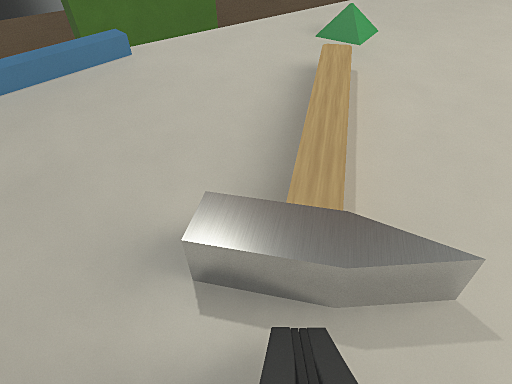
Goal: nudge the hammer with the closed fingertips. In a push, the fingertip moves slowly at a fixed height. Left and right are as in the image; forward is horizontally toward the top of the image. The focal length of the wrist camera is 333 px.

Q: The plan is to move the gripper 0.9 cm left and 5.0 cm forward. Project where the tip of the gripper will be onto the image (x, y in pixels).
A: (265, 225)

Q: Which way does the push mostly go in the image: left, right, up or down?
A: up

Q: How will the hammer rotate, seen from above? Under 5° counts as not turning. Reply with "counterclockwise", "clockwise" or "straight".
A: clockwise
